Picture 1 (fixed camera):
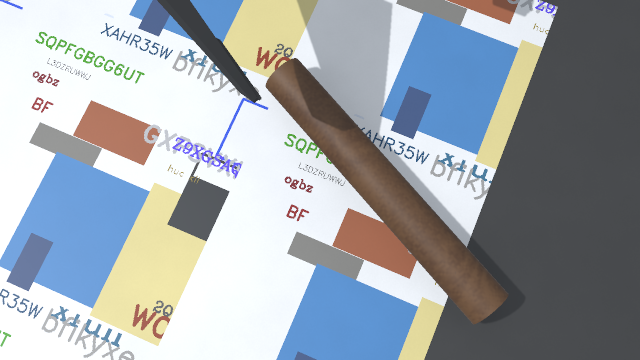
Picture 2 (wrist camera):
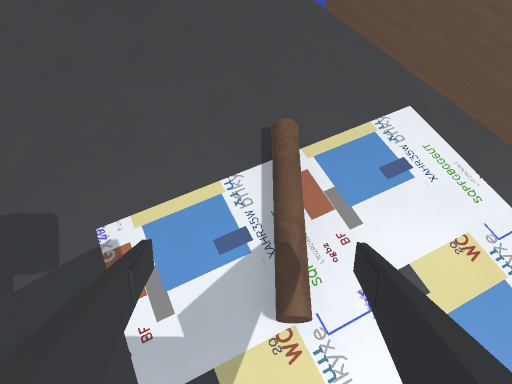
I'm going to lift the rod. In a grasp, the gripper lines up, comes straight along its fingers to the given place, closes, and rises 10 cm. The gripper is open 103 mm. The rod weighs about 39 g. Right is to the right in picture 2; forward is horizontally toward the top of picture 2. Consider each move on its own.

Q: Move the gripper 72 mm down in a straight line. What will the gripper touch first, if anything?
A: The table

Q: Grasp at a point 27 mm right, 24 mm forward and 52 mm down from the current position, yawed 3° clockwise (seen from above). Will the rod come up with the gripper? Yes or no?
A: Yes

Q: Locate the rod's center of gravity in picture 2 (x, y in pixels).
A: (288, 208)

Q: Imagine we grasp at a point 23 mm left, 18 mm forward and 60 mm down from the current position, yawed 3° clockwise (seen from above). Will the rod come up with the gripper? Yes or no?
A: No

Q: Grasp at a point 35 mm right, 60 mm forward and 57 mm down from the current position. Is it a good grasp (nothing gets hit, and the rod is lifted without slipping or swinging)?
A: Yes

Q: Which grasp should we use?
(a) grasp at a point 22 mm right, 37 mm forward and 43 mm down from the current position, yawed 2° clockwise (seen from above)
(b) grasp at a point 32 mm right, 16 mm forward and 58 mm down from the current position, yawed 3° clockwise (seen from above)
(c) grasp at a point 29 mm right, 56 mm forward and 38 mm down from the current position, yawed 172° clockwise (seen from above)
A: (b)

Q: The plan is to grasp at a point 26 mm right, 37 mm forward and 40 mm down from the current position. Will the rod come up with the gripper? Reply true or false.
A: false

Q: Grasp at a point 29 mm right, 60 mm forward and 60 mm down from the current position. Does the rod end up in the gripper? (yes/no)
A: yes

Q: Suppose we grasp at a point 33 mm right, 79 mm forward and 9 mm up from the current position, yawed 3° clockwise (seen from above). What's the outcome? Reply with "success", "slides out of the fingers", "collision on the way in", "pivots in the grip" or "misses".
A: misses

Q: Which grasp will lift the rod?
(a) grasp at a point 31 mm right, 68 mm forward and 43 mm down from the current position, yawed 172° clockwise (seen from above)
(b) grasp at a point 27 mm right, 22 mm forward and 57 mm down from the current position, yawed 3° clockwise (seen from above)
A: (b)

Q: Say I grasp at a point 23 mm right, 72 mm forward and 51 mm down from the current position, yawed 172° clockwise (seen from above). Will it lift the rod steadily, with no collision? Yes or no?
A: Yes
